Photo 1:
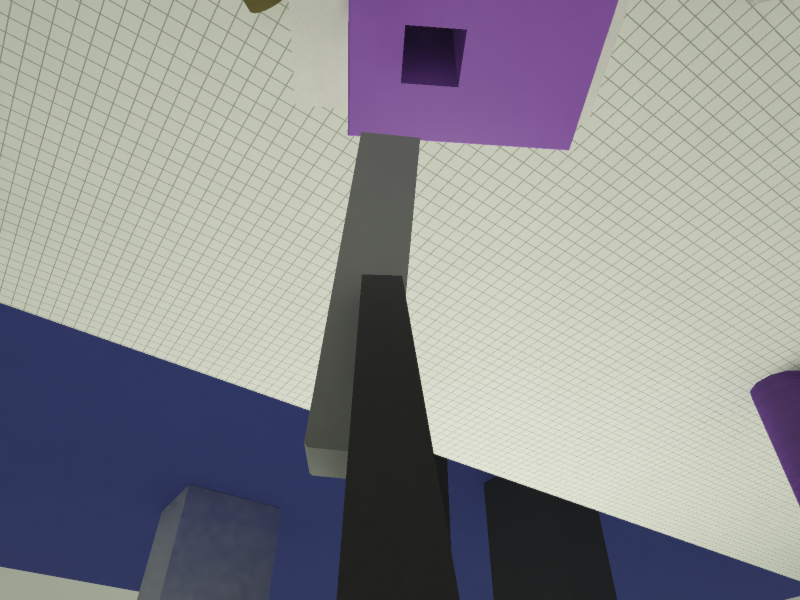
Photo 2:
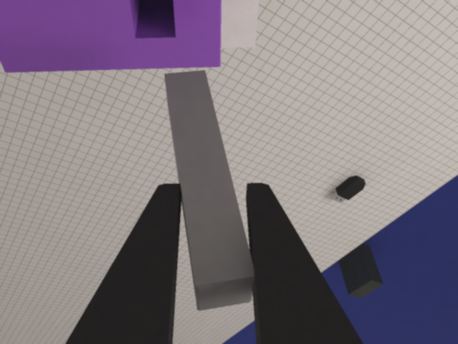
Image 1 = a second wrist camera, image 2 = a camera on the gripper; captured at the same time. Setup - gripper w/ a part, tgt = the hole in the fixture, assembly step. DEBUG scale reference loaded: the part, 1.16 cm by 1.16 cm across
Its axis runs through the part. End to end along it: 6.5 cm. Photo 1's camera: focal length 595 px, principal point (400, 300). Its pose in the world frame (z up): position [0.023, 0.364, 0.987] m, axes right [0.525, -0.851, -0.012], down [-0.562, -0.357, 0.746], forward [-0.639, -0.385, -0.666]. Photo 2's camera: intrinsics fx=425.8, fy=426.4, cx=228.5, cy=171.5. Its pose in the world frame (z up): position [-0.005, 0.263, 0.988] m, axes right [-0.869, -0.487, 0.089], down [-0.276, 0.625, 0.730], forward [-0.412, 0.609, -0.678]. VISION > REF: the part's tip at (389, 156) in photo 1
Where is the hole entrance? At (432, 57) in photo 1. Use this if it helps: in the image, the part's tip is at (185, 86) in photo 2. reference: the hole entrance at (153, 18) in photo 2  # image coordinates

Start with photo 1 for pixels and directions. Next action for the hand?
Swing the part's back end 4° right and 5° closer to the camera, pivoting on its tip. Shift the part 9.2 mm right and 8.4 mm closer to the camera. Then push it straight in.

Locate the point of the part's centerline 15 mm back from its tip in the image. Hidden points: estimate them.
(382, 209)

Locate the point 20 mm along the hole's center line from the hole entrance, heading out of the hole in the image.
(435, 105)

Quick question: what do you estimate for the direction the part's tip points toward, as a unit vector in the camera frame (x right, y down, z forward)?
[0.08, -0.80, 0.59]

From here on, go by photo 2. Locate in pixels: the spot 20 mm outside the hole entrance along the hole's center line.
(151, 53)

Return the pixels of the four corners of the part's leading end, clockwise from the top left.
(165, 73), (203, 70), (203, 99), (168, 102)

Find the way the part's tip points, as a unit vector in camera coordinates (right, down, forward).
[-0.19, -0.76, 0.62]

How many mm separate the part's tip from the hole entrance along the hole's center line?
24.9 mm

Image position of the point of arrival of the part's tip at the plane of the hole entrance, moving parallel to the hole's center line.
(184, 42)

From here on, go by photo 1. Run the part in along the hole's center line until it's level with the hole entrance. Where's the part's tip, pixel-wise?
(392, 93)
